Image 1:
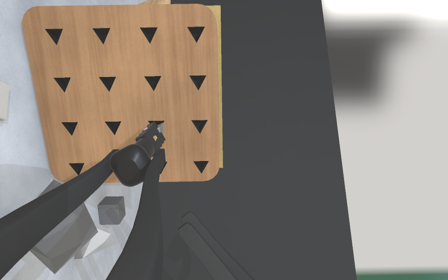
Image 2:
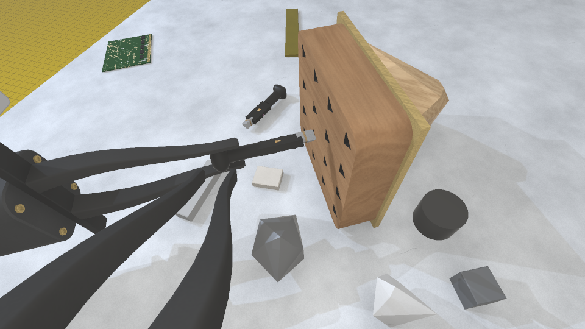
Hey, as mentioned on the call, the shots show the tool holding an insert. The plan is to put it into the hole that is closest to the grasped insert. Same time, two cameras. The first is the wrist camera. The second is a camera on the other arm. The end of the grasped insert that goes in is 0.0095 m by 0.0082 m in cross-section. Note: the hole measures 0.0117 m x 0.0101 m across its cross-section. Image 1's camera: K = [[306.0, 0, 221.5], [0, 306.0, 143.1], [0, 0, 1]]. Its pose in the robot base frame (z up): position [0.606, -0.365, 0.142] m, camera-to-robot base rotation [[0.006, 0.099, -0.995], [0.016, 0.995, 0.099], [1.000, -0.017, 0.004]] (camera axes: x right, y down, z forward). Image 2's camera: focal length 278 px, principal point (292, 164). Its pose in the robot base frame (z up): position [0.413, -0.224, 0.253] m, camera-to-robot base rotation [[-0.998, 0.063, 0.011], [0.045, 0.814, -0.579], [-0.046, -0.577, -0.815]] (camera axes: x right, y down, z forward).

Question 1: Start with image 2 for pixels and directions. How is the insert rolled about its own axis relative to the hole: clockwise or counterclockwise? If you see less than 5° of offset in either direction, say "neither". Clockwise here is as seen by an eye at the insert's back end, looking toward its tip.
counterclockwise

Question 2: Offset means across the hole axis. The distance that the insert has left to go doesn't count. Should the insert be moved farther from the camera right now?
Yes

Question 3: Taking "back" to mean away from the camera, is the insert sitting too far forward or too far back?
too far forward

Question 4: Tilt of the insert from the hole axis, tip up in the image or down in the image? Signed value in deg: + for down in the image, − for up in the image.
0.0

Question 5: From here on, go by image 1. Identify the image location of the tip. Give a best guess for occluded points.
(159, 128)

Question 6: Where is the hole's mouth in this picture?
(156, 125)

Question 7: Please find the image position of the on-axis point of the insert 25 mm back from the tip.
(151, 139)

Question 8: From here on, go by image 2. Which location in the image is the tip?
(314, 136)

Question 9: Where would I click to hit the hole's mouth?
(326, 137)

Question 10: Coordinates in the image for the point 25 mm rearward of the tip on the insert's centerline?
(280, 144)

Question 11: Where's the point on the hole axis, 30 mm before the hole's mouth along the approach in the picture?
(287, 146)

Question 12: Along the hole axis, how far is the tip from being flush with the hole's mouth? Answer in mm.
9.7 mm

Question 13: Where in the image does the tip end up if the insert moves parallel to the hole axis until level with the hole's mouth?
(327, 133)

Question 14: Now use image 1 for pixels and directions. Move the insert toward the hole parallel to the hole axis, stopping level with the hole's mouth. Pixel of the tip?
(161, 125)

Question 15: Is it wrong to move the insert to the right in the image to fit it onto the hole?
Yes

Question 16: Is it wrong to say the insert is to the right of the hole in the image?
No
